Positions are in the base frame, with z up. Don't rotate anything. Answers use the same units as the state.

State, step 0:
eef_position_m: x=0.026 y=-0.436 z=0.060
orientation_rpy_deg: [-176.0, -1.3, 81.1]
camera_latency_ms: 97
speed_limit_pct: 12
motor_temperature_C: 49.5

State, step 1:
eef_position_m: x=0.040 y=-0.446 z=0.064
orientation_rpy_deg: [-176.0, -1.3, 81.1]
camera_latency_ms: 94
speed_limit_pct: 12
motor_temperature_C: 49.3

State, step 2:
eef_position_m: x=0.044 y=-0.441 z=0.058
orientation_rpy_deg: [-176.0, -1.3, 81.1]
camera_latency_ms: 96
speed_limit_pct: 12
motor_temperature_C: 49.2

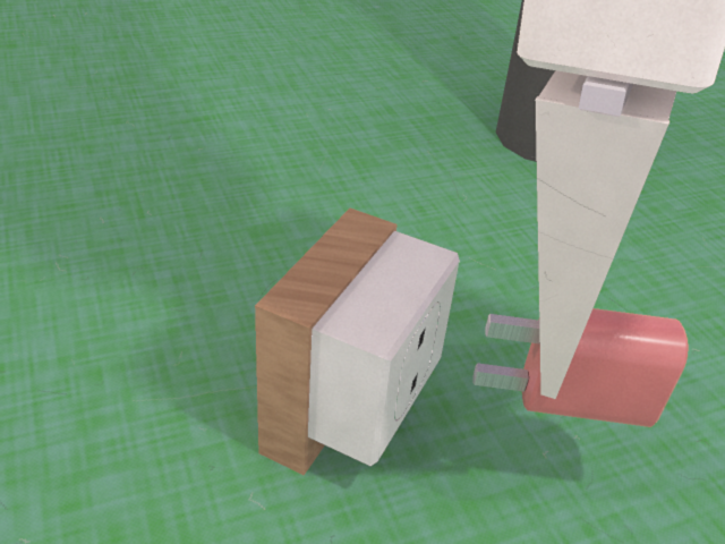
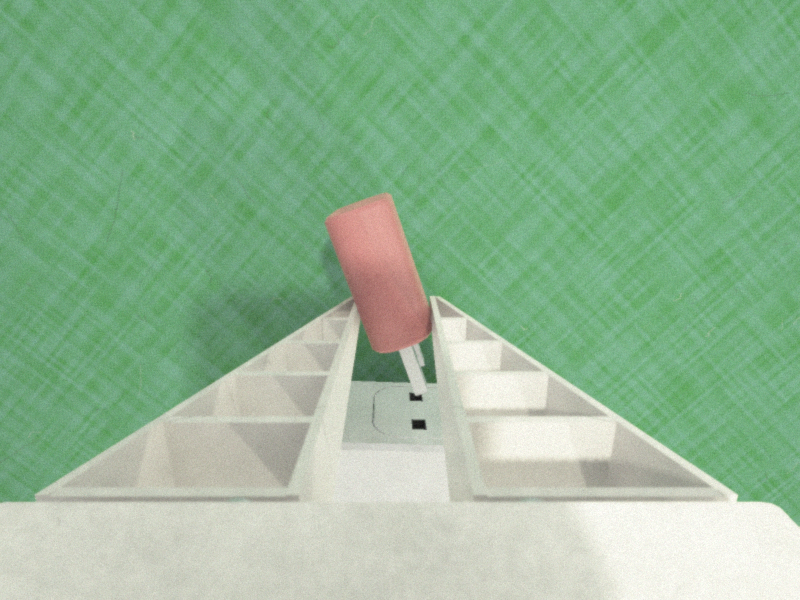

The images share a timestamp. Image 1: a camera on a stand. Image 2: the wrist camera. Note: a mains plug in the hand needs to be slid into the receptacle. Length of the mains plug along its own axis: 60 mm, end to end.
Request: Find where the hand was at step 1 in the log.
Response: x=0.040 y=-0.446 z=0.064

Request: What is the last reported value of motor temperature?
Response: 49.2 C
